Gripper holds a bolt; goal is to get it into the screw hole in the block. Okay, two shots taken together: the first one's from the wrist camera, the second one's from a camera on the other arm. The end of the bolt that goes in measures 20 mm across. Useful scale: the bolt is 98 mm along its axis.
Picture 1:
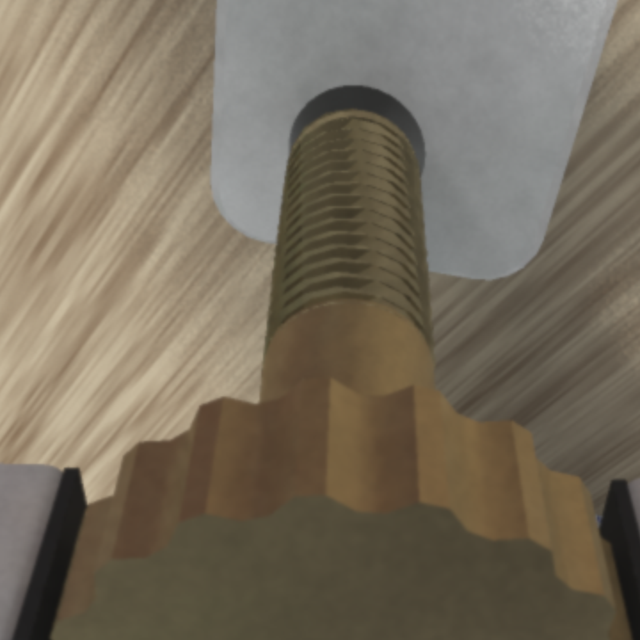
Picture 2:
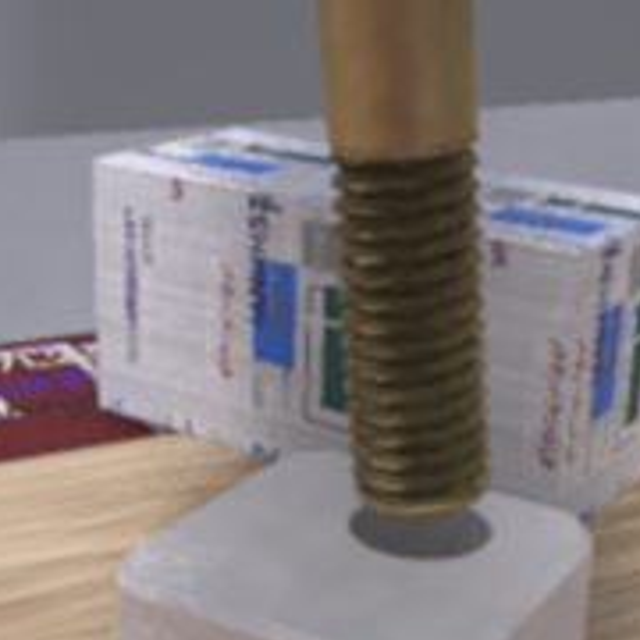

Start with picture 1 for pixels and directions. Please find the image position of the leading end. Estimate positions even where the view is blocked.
(352, 174)
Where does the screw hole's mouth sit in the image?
(356, 154)
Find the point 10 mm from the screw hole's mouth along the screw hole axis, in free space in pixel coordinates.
(350, 189)
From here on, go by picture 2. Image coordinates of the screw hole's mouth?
(419, 527)
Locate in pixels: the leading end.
(422, 487)
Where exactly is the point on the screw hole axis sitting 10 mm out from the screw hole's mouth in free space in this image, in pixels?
(423, 462)
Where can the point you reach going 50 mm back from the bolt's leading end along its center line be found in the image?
(402, 138)
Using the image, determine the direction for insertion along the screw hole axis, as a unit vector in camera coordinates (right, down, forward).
[-0.03, 0.94, 0.35]
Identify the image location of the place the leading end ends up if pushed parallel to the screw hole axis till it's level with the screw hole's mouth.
(419, 527)
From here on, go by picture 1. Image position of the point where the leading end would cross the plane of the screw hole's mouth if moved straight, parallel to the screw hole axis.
(356, 153)
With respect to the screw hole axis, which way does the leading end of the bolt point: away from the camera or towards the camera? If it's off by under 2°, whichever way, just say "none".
Away
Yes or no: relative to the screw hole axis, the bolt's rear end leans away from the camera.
No
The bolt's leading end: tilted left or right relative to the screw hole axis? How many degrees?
Left, 4°
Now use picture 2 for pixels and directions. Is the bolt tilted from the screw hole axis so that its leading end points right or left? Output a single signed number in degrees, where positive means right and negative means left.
+6
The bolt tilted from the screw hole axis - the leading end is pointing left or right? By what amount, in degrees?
Right, 6°
